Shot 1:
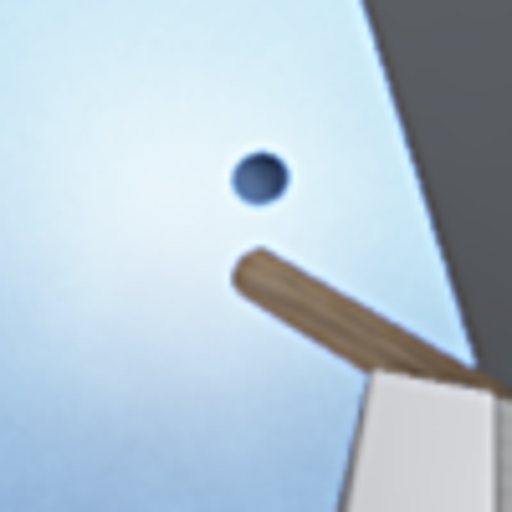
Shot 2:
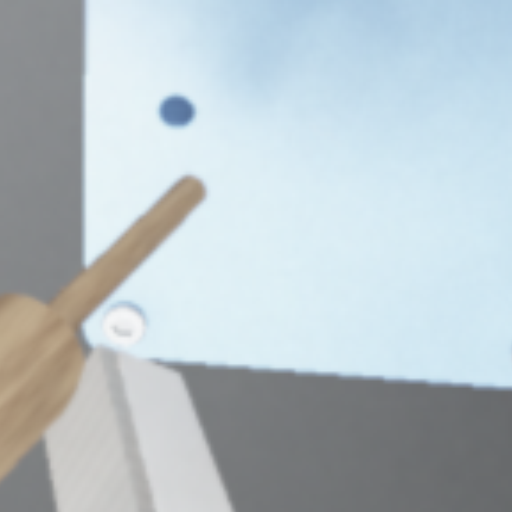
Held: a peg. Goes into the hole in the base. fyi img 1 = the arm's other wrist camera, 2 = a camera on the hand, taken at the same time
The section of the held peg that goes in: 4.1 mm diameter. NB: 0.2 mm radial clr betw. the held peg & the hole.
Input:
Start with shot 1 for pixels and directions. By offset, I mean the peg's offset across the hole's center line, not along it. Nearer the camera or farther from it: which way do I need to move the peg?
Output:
Farther from it.
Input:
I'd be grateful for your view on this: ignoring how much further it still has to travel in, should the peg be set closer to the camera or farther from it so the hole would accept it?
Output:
farther
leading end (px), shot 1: [256, 273]
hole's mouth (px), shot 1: [260, 179]
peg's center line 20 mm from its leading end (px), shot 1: [394, 357]
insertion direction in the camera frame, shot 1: [-0.23, -0.35, 0.91]
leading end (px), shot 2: [191, 190]
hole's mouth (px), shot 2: [176, 111]
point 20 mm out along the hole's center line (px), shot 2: [166, 180]
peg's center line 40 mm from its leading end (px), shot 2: [36, 343]
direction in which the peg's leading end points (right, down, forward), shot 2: [0.53, -0.34, 0.78]
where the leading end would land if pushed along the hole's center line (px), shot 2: [199, 123]
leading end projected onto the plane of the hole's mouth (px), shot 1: [219, 175]
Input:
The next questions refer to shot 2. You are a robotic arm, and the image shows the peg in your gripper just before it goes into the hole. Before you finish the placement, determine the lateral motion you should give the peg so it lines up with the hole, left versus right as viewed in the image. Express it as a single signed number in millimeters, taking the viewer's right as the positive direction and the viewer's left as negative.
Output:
-3.0 mm
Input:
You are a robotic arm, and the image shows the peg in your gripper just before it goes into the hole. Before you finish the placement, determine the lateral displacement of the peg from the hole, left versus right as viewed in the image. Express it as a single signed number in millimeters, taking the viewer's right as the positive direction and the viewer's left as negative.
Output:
+3.0 mm
